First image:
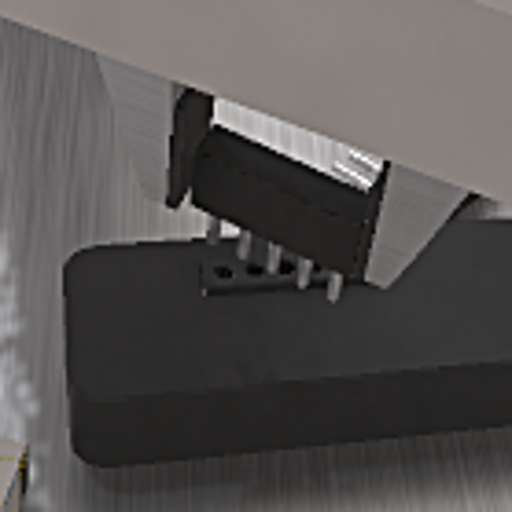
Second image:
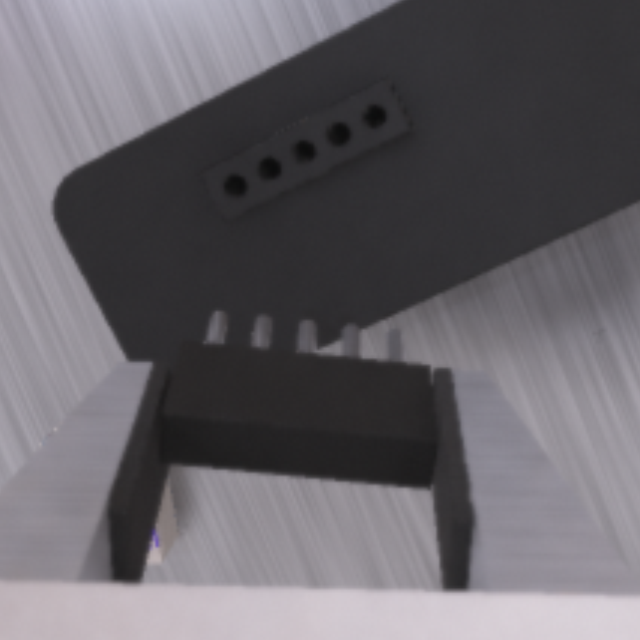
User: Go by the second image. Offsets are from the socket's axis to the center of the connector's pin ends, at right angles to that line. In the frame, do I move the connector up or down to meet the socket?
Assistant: up

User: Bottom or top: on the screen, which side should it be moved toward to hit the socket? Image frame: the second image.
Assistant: top

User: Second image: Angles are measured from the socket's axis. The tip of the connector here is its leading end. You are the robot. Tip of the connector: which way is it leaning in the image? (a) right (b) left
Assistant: b

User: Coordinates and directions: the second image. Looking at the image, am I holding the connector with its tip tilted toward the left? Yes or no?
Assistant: Yes

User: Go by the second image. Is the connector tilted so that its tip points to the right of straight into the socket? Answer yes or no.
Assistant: no

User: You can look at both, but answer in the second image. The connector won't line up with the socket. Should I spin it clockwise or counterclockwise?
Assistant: Spin it 35° counterclockwise.

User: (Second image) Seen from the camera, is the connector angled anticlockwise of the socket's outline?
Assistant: No

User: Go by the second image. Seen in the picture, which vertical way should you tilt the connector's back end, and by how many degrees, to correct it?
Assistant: Up, 13°

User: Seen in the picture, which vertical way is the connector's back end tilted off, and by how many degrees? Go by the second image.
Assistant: Down, 13°

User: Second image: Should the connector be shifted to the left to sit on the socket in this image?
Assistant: Yes

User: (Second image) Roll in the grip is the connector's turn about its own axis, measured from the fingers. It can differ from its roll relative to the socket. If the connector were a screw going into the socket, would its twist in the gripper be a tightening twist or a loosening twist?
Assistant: It would be a tightening twist of 5 degrees.
